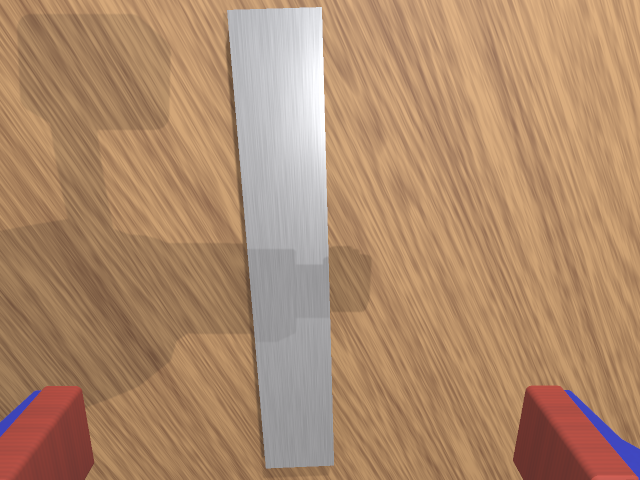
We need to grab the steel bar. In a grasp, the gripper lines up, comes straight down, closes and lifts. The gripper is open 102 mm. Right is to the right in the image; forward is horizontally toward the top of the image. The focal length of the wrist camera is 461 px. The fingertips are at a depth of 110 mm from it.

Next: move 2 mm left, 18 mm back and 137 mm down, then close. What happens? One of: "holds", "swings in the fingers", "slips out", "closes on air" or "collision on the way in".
holds
